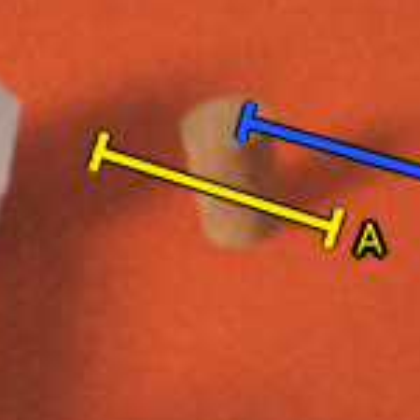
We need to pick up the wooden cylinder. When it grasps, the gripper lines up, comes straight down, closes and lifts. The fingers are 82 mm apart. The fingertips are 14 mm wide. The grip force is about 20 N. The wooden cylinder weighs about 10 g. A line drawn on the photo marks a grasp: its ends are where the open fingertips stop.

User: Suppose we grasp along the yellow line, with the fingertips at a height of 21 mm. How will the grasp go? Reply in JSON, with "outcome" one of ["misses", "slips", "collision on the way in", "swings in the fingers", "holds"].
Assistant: {"outcome": "holds"}
